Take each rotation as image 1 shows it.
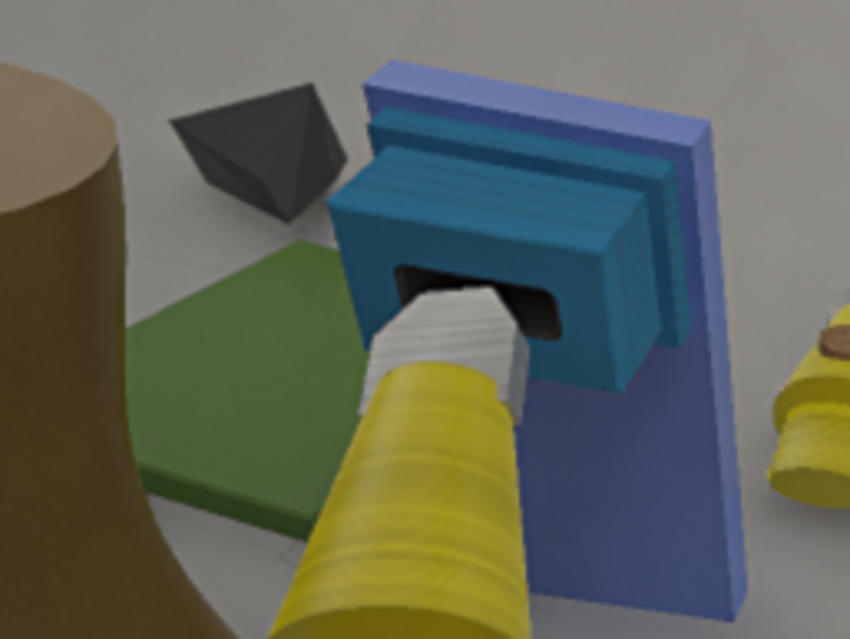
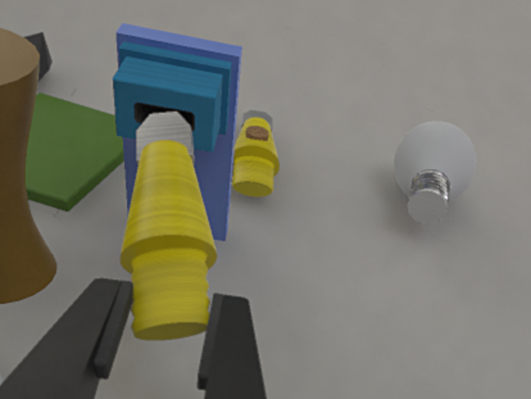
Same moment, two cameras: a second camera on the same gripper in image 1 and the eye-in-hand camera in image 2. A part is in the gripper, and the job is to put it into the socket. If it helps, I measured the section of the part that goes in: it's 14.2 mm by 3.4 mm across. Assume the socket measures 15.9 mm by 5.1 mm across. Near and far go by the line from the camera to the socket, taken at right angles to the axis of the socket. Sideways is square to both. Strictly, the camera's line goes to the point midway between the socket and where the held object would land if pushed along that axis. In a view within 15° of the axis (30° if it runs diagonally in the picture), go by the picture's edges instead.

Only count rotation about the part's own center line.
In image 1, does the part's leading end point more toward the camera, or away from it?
Away
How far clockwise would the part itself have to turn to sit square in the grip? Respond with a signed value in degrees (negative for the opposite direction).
+10
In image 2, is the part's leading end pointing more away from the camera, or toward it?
Away
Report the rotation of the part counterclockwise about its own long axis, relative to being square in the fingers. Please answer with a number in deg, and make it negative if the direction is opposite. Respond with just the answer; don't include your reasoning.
+10
